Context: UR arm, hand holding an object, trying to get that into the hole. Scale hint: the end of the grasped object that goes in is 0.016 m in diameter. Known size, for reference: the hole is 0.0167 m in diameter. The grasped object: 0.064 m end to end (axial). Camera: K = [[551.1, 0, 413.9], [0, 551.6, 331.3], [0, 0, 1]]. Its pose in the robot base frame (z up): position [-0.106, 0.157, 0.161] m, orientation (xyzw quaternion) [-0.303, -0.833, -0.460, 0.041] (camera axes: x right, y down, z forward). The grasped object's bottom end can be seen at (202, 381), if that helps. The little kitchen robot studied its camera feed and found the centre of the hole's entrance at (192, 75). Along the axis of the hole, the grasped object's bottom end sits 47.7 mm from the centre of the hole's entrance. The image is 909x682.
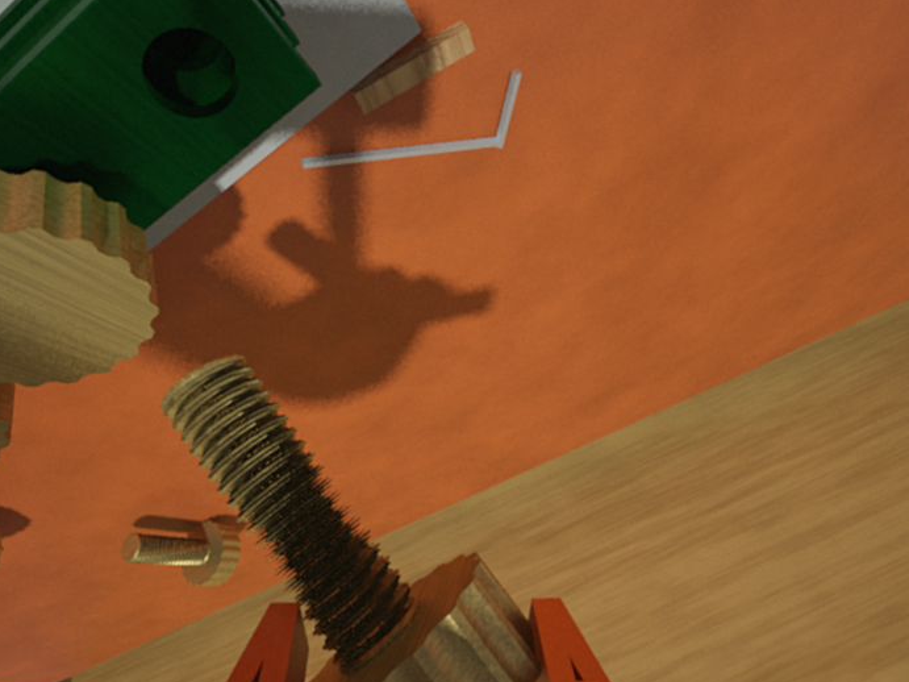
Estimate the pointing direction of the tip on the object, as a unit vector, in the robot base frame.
[0.12, -0.46, -0.88]
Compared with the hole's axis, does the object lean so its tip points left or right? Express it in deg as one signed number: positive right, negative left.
-22
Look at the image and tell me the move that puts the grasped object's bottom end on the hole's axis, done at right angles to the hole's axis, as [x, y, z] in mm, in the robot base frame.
[-23.9, -17.4, 0.0]
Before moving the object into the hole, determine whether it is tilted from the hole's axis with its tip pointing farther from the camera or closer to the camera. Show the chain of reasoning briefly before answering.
If it were straight, the object would be seen about 54° from end-on
It's seen about 72° from end-on
Its rear end leans 72 - 54 = 18° farther from the camera, so its tip points closer to the camera
Final answer: closer
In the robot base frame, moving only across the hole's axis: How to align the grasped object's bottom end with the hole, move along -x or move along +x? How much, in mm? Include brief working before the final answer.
Move right ≈ 7.9 mm, along [-0.78, 0.62, 0.00]
Move farther from the camera ≈ -28.5 mm, along [0.62, 0.78, 0.00]
x: 7.9 × -0.78 + -28.5 × 0.62 = -23.8 mm
Final answer: 23.8 mm -x
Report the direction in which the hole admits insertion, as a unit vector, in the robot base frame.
[0.00, 0.00, -1.00]
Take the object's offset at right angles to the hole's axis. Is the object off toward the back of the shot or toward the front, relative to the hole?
Toward the back
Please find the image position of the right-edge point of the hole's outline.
(239, 74)
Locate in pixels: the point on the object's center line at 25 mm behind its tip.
(289, 503)
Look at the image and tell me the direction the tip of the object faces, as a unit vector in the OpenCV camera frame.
[-0.62, -0.77, 0.16]
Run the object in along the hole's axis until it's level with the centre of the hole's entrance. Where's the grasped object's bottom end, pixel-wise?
(174, 206)
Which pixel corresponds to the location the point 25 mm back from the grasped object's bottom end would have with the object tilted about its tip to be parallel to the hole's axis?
(225, 521)
